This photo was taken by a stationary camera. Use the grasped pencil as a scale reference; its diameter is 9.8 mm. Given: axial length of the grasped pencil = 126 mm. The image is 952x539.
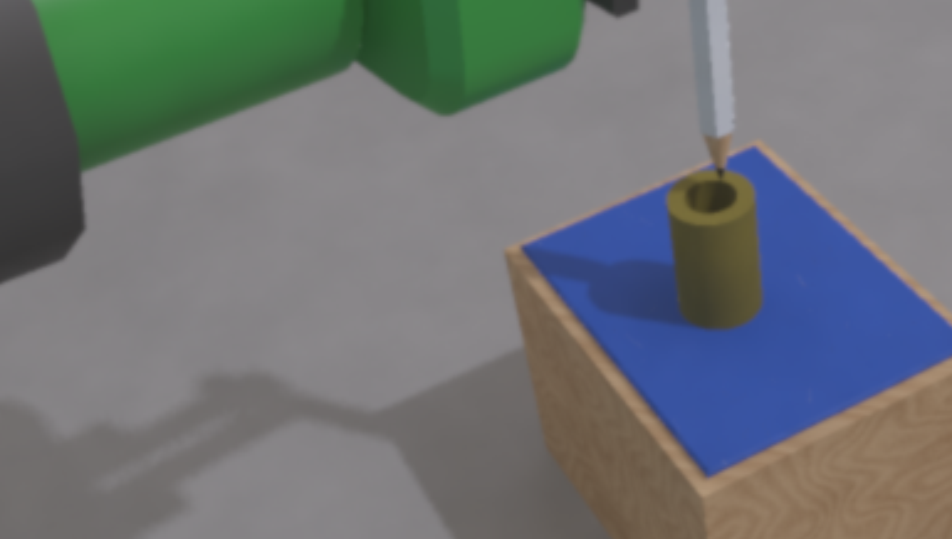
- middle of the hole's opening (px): (710,196)
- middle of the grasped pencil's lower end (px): (720,177)
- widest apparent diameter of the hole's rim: 54 px
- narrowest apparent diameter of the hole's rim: 33 px
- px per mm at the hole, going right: 3.9
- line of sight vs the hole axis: 51.5°
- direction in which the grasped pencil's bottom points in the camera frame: [0.10, 0.75, 0.65]
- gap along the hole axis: 4 mm
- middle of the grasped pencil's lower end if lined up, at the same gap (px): (709,184)
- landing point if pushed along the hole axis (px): (722,190)
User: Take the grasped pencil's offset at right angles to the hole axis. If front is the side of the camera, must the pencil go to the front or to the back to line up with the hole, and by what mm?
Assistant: To the front, 2 mm.
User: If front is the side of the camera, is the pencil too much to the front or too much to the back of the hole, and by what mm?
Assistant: Too much to the back, 2 mm.
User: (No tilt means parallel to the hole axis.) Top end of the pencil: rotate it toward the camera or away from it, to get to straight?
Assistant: Toward
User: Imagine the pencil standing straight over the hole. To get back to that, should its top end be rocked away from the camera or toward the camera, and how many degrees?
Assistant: Toward the camera, 2.2 degrees.
